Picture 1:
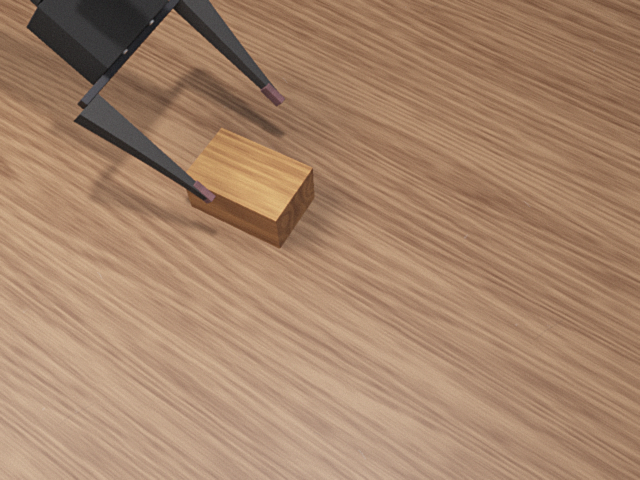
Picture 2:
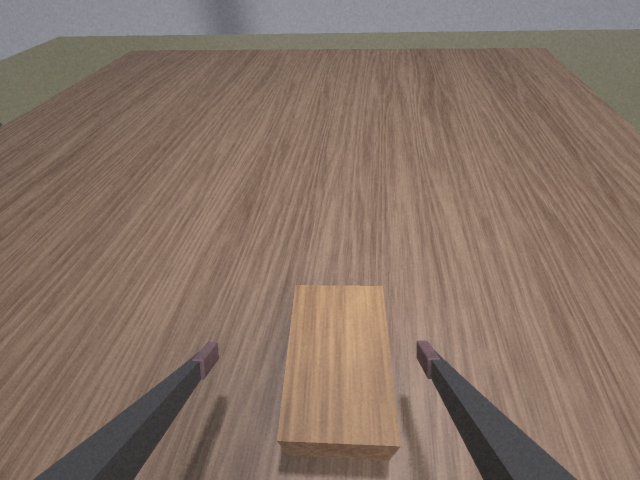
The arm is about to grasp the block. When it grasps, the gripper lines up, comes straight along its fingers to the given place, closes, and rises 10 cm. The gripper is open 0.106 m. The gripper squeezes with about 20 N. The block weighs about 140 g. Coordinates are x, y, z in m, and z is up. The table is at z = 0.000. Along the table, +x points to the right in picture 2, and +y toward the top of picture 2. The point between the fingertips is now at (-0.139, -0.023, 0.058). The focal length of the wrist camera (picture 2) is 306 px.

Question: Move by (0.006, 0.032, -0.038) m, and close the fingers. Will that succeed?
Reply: Yes.
